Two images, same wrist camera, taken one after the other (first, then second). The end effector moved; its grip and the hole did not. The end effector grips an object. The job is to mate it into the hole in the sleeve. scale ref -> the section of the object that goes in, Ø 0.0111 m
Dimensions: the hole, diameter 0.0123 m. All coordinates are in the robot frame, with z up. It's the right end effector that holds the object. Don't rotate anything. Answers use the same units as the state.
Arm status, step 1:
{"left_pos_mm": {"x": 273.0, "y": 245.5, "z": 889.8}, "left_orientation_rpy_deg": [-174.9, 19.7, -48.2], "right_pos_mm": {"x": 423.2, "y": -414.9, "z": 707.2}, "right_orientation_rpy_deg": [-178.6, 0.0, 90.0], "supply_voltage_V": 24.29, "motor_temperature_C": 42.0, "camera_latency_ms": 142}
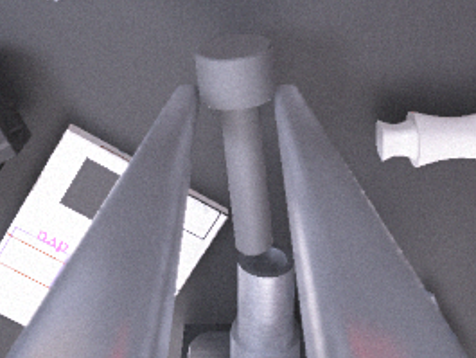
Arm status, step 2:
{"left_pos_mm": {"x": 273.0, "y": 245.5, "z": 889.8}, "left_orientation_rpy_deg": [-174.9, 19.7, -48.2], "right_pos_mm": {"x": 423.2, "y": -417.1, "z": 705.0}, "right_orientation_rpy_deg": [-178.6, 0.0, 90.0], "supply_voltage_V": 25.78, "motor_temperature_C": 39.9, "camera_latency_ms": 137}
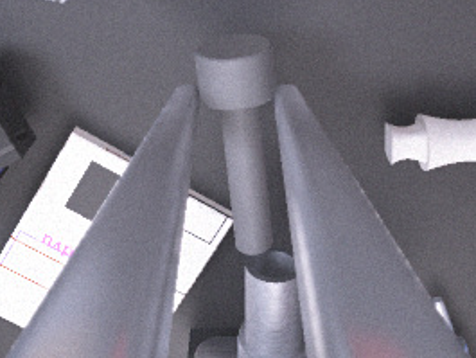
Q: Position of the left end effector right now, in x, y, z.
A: {"x": 273.0, "y": 245.5, "z": 889.8}

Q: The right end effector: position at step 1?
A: {"x": 423.2, "y": -414.9, "z": 707.2}

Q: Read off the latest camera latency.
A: 137 ms

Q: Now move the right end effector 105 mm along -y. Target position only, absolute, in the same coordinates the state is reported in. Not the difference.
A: {"x": 423.2, "y": -522.1, "z": 705.0}
